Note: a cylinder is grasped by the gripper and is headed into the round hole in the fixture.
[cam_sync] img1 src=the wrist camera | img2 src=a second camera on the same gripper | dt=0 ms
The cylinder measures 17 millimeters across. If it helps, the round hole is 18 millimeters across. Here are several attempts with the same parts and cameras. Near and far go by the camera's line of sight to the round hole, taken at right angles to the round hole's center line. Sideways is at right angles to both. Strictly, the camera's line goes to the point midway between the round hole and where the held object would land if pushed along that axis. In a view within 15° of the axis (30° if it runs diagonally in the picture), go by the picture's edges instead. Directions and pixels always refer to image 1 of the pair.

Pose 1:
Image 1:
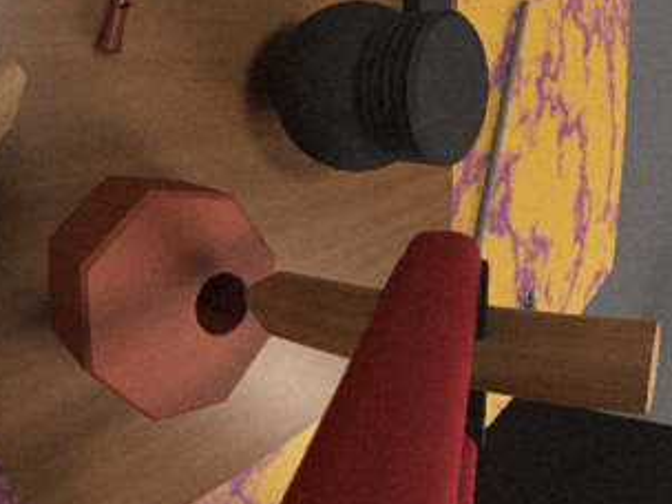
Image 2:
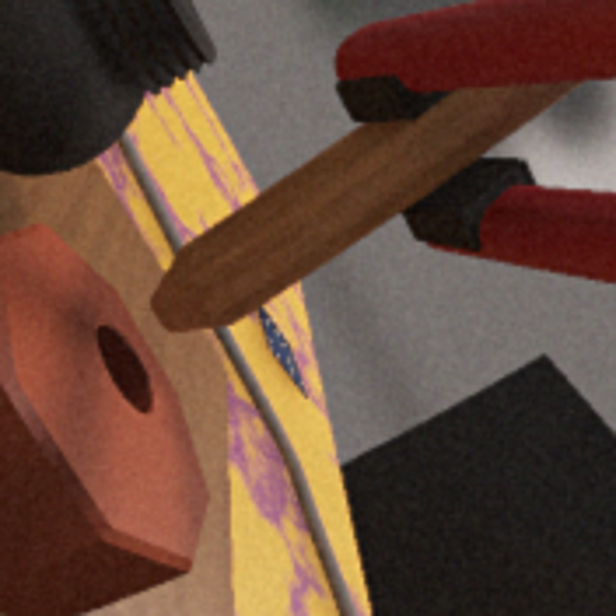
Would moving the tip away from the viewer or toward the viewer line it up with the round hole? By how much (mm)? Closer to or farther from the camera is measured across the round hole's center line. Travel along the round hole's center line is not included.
1.2 mm toward
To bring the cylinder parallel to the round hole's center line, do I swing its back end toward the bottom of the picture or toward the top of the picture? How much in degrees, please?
5.1 degrees down
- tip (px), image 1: [255, 296]

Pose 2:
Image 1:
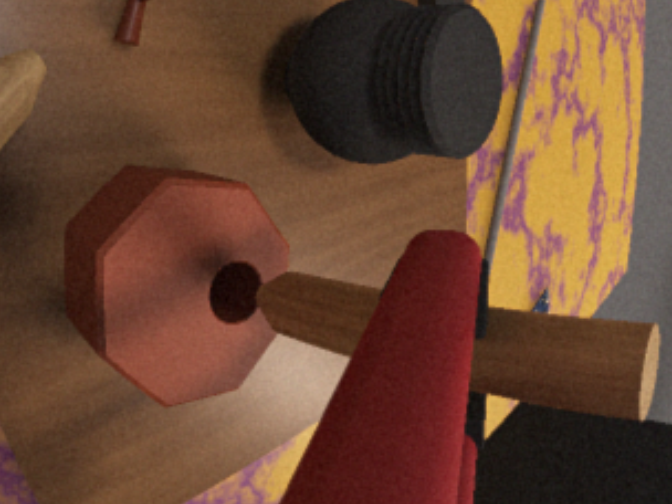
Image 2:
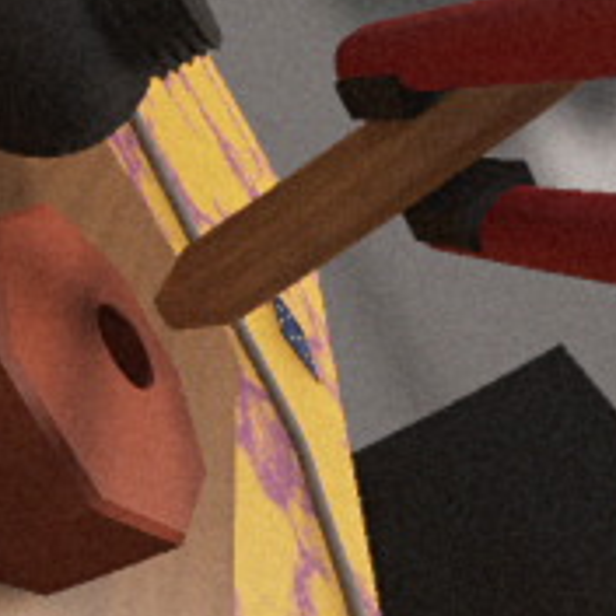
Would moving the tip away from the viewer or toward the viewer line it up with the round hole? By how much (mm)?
3.0 mm toward
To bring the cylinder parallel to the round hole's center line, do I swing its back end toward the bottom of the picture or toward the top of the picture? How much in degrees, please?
4.9 degrees down
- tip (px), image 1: [266, 296]
